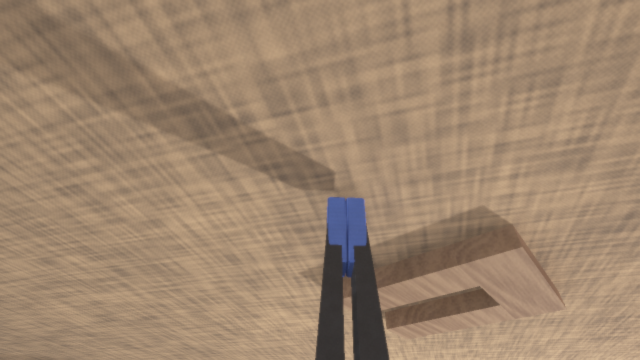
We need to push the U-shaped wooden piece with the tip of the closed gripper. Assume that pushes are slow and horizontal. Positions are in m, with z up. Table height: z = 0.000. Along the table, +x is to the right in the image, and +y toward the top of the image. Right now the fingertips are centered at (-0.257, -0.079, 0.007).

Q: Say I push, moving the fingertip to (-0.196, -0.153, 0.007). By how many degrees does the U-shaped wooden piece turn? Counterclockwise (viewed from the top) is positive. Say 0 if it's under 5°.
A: 0

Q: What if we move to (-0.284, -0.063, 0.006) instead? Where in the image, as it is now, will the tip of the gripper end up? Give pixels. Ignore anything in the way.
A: (277, 177)

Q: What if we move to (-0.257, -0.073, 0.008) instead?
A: (346, 199)

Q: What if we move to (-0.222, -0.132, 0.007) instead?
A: (405, 267)
